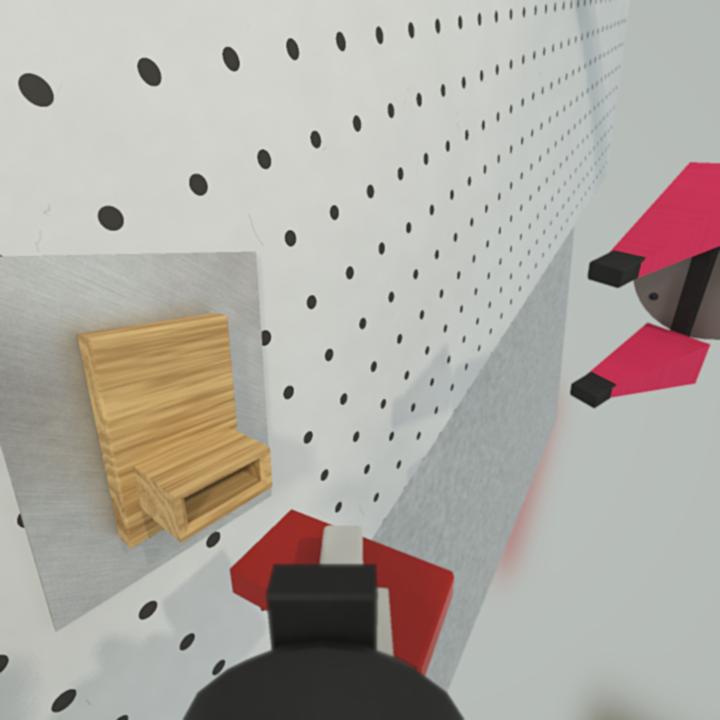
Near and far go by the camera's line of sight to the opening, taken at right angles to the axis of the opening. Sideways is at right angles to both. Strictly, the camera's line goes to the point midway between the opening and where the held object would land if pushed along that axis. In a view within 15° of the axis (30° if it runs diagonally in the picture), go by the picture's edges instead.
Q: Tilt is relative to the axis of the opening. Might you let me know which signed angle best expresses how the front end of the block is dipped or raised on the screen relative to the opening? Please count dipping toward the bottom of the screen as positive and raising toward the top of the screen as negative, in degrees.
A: +8°
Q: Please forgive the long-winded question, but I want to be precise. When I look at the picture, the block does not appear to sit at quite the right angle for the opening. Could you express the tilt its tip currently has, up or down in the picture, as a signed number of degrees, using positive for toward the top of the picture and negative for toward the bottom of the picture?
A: -8°
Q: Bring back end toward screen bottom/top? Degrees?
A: Toward screen bottom, 8°
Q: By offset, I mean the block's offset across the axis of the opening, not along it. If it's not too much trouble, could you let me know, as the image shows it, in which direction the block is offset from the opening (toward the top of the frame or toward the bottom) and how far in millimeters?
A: Toward the bottom of the frame, 9 mm
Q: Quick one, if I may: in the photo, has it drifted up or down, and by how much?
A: Down, 9 mm
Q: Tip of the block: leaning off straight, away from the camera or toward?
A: Toward
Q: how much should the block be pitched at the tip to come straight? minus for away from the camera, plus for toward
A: -5°
